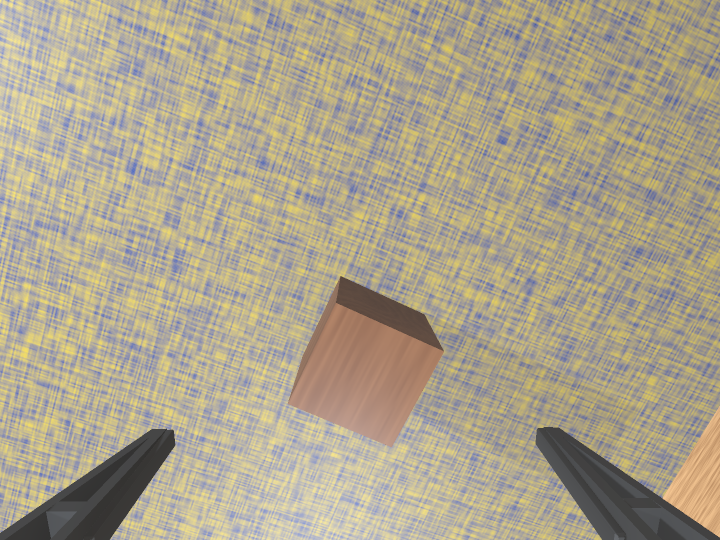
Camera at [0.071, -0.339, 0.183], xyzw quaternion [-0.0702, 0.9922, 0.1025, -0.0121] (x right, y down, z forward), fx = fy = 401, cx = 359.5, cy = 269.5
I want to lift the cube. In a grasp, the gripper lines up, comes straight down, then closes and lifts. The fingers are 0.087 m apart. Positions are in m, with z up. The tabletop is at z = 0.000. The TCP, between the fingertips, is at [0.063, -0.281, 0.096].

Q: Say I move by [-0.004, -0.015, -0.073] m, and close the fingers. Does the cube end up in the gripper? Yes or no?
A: No

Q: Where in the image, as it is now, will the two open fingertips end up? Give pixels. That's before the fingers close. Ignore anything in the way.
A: [264, 296] and [474, 295]

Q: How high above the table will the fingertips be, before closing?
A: 0.023 m
